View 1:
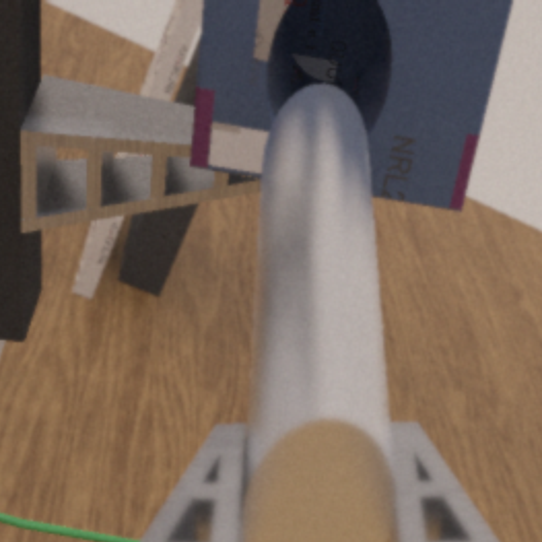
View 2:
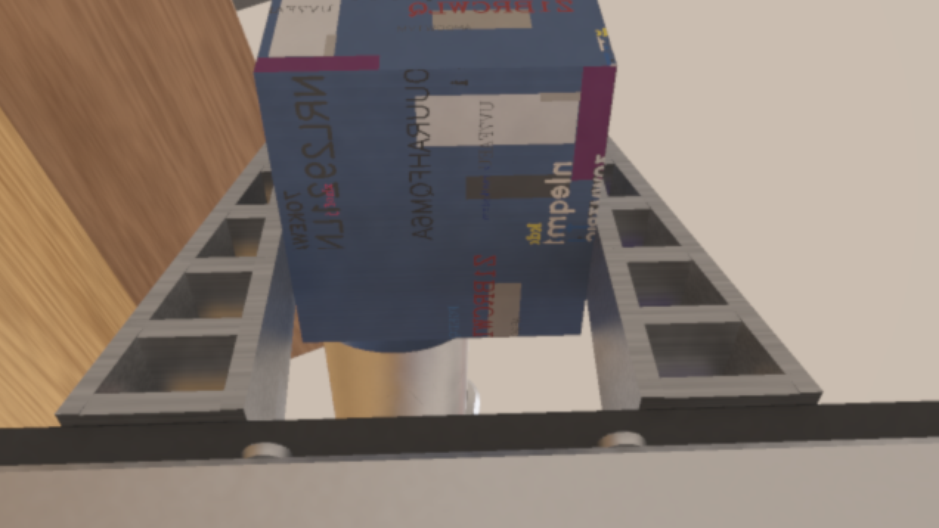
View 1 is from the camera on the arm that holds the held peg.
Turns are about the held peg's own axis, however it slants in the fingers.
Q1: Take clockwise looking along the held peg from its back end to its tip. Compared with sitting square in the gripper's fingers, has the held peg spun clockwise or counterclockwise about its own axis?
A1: clockwise

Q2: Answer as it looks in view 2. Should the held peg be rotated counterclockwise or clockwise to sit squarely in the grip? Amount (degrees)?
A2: clockwise, 7 deg

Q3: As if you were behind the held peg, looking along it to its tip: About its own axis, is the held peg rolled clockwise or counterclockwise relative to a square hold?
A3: clockwise

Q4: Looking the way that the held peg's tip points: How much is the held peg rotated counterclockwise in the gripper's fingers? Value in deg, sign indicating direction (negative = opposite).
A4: -7
